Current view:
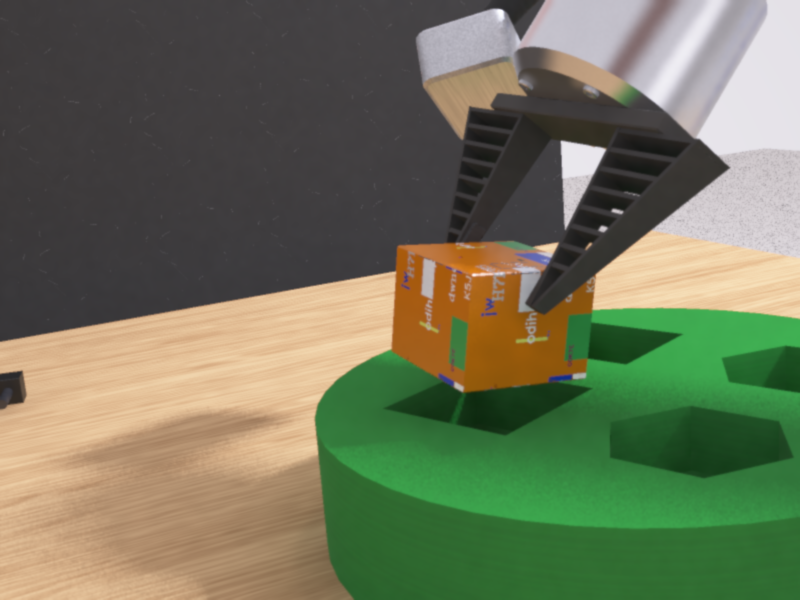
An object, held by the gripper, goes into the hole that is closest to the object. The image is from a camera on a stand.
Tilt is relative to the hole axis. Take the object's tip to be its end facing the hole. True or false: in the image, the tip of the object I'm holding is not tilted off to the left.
False
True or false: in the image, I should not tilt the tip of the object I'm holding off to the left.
True
